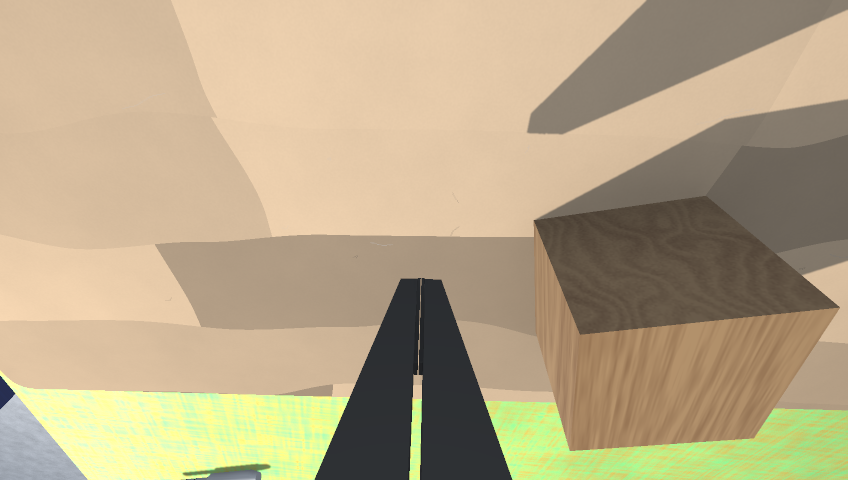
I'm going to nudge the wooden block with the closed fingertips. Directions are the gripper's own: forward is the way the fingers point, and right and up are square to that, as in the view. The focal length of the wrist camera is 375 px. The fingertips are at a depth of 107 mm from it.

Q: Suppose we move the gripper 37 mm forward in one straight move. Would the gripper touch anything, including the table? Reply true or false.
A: false

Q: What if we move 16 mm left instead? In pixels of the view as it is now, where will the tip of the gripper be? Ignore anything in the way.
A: (365, 282)

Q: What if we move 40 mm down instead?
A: (418, 369)

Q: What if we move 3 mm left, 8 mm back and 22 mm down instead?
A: (408, 356)

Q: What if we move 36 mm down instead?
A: (418, 361)

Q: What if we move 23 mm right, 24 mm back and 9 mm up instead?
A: (521, 331)

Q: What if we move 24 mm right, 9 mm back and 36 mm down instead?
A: (491, 388)
